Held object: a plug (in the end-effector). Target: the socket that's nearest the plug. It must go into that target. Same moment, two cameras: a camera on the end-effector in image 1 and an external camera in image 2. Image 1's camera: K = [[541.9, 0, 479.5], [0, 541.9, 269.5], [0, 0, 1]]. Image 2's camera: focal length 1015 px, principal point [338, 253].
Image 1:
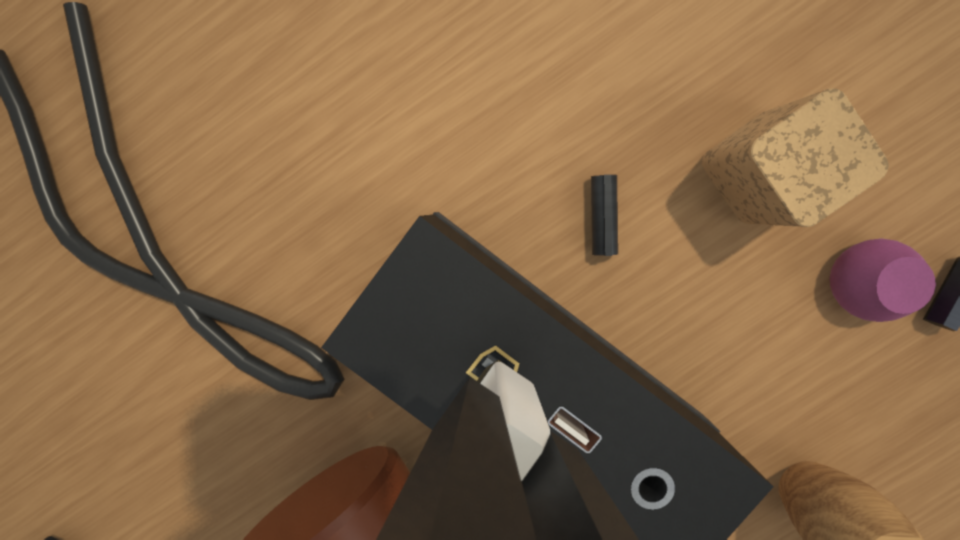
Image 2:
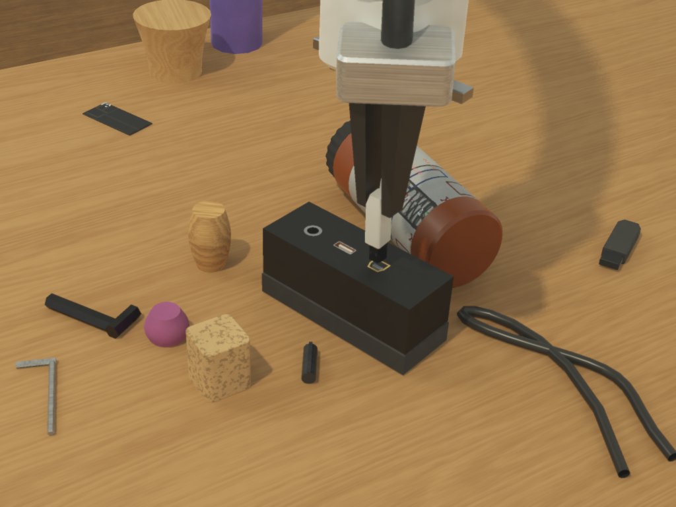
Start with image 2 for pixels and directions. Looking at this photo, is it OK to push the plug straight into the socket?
Not yet. Tilt the plug's back end 2° away from the viewer, pivoting on its leading end. Twist it 3° clockwise, as seen from its back end. Shift the plug 0.8 mm to the right and 0.8 mm toward the viewer. Then guide it straight in.
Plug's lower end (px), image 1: [498, 378]
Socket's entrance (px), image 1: [495, 370]
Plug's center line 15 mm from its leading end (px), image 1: [501, 398]
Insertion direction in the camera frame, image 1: [0.02, -0.11, 0.99]
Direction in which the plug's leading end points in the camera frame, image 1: [-0.01, -0.07, 1.00]
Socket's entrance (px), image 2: [377, 265]
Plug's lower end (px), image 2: [377, 258]
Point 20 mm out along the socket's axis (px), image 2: [380, 236]
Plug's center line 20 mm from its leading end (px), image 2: [378, 229]
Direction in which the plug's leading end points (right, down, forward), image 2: [-0.01, 0.79, 0.62]
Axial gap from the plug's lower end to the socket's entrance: 4.3 mm
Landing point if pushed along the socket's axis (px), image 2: [376, 264]
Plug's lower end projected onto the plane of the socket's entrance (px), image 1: [498, 373]
